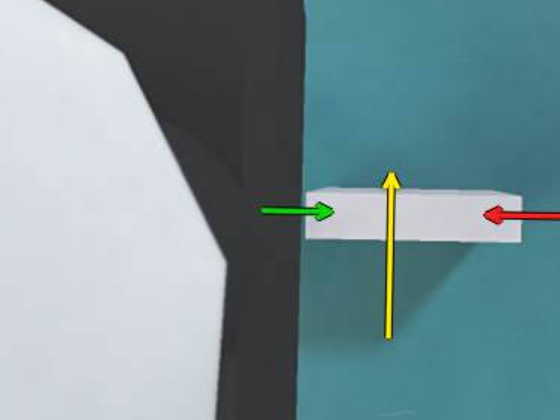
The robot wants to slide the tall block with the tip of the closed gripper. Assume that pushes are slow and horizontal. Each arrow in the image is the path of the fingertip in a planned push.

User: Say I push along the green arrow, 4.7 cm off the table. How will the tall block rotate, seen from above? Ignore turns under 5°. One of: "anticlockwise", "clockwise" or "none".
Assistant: none
